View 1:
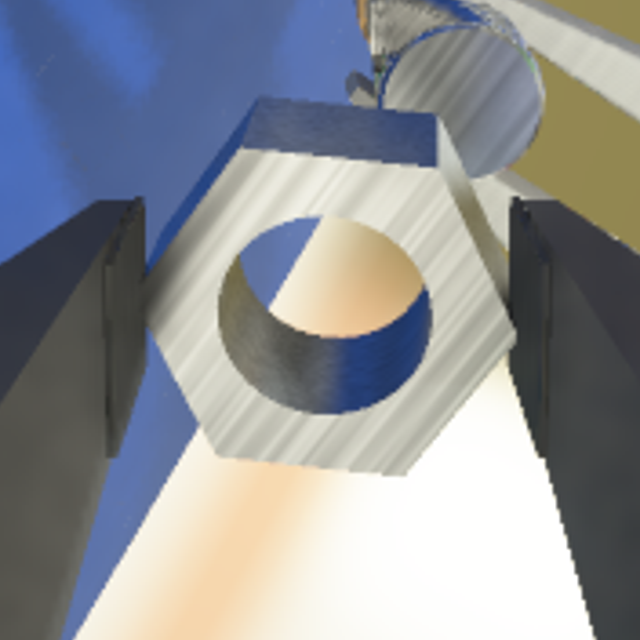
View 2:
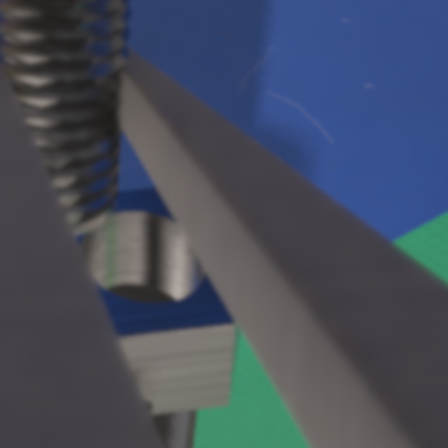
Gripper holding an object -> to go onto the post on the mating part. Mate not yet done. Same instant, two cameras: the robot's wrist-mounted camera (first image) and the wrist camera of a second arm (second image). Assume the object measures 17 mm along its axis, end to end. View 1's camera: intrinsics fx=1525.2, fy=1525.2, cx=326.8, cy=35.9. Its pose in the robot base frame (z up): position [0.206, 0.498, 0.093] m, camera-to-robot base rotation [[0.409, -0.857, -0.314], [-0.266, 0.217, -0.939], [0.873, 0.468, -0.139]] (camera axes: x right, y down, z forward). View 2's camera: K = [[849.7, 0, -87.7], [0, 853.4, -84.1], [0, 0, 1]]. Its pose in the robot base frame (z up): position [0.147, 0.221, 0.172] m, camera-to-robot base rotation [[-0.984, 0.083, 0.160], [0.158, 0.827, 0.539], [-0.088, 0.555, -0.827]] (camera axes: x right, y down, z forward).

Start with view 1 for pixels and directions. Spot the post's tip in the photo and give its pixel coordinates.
[461, 105]
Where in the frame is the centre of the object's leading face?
[335, 248]
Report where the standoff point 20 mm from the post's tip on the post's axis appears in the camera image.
[478, 159]
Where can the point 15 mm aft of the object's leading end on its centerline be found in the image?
[325, 308]
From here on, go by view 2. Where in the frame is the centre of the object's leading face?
[142, 254]
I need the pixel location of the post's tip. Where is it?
[53, 195]
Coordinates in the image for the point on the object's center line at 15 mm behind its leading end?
[140, 320]
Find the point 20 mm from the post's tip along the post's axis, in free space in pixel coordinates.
[49, 298]
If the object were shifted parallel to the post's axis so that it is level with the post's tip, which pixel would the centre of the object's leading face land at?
[149, 164]
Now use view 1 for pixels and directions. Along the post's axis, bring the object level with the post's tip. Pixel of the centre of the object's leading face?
[334, 192]
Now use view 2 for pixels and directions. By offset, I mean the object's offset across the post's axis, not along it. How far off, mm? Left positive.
-14 mm
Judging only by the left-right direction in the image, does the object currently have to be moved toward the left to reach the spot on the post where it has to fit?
Yes
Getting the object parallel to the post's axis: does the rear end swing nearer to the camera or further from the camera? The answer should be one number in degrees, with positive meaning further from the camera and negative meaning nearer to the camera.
-3
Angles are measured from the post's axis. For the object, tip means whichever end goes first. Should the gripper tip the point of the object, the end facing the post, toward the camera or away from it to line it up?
Away from it
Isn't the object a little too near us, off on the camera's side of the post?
No
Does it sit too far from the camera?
Yes.
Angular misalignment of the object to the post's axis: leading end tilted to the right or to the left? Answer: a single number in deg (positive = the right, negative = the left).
-2
